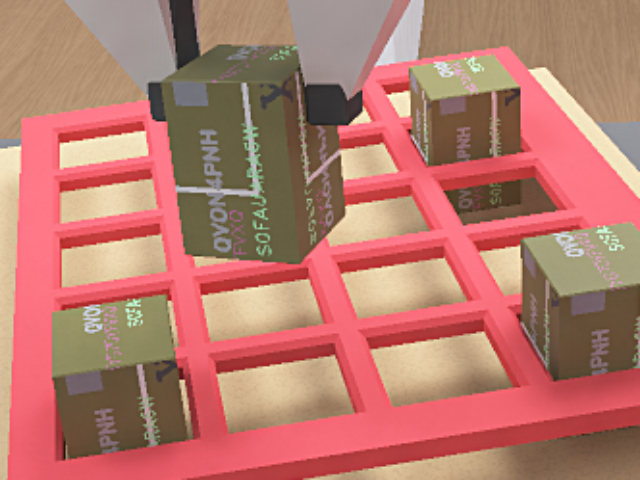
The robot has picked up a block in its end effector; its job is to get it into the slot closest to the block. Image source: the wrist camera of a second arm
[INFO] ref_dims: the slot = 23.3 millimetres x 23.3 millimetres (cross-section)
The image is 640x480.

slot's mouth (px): [283, 381]
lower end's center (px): [266, 235]
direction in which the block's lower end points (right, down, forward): [0.12, 0.93, 0.36]
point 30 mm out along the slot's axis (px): [267, 240]
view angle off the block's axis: 68°
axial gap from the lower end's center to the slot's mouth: 3.1 cm
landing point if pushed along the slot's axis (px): [282, 381]
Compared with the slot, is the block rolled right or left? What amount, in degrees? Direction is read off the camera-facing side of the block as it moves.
31° left
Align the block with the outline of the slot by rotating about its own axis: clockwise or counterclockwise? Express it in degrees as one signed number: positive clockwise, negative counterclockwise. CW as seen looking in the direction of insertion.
-31
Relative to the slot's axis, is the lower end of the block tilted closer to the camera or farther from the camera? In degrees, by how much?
7° closer
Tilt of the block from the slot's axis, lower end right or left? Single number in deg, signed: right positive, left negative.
0
